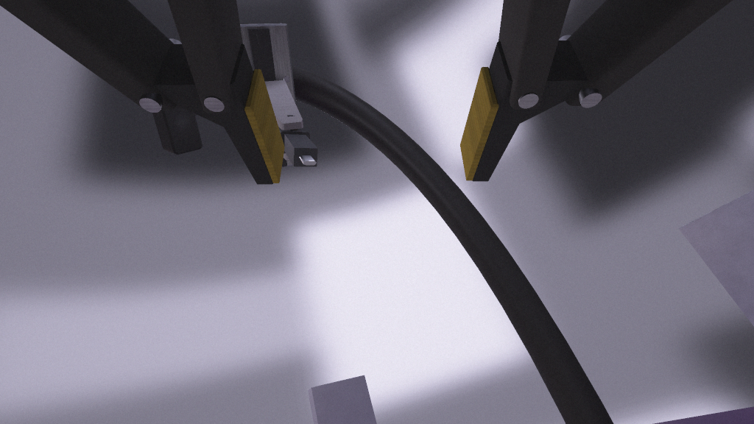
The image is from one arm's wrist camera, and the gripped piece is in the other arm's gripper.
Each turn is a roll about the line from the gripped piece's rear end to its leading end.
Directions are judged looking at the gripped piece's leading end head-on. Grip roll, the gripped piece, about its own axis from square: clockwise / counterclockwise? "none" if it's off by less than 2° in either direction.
clockwise

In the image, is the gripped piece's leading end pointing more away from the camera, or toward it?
toward
